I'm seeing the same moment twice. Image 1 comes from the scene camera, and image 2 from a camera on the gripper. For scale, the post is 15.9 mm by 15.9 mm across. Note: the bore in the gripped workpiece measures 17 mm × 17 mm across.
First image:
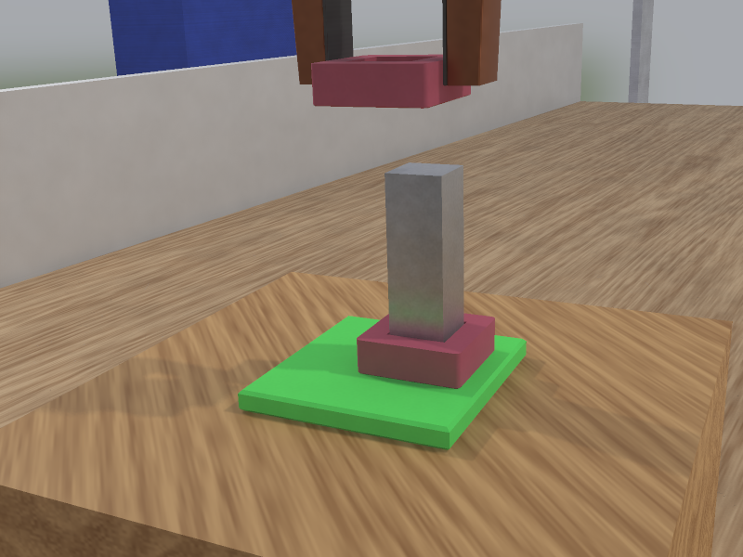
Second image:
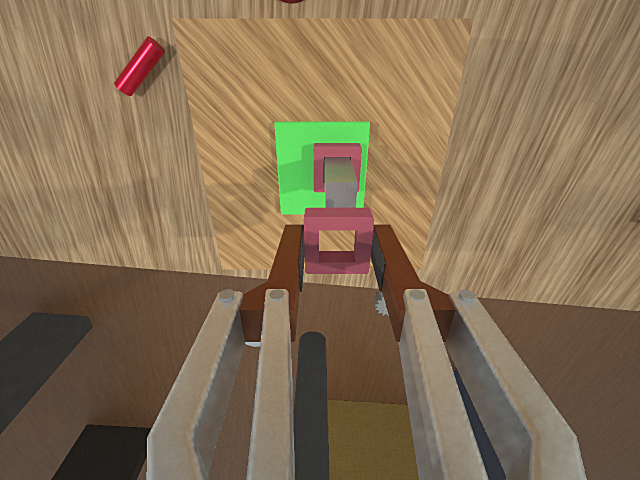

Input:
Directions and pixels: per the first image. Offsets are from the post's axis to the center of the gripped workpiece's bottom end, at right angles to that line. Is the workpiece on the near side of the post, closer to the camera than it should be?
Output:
Yes
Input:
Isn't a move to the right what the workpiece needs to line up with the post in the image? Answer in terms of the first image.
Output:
Yes
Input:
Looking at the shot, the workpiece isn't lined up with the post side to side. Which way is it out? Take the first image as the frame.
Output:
Left
